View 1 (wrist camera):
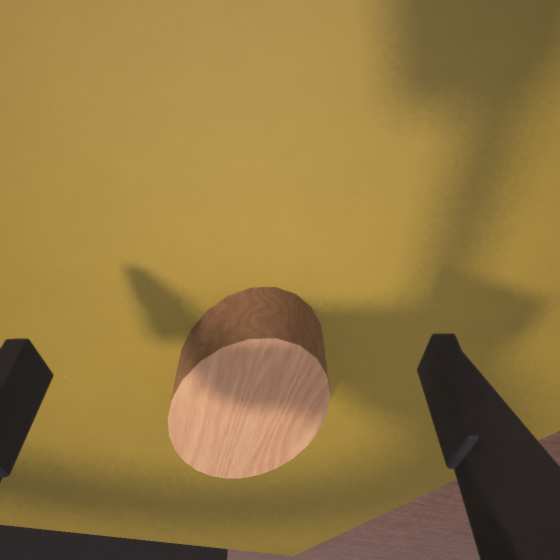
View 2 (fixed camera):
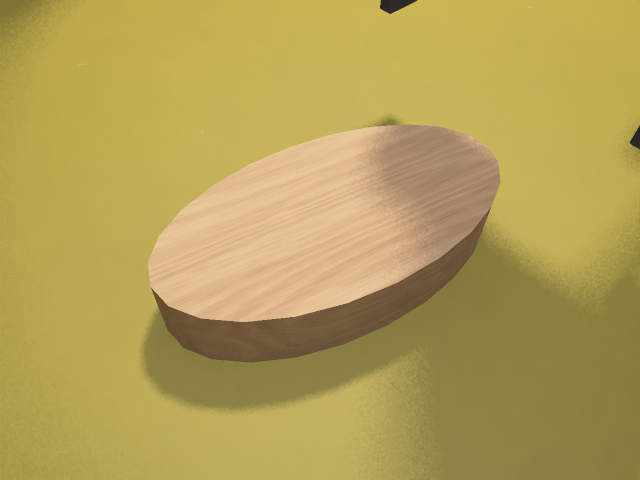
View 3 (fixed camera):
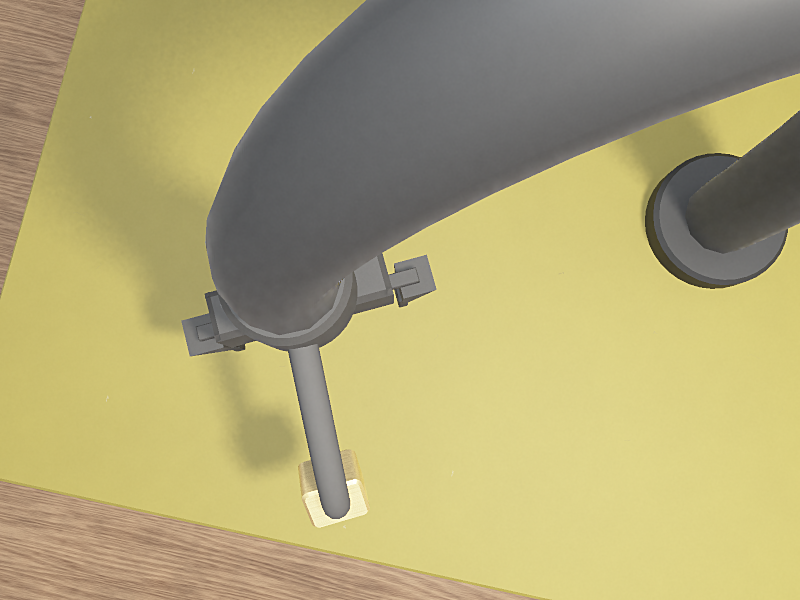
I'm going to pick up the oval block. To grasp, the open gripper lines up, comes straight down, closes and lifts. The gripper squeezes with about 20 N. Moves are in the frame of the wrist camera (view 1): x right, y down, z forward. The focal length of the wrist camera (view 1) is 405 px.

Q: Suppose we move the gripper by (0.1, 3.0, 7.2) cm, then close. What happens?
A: It's held firmly, and lifts cleanly.
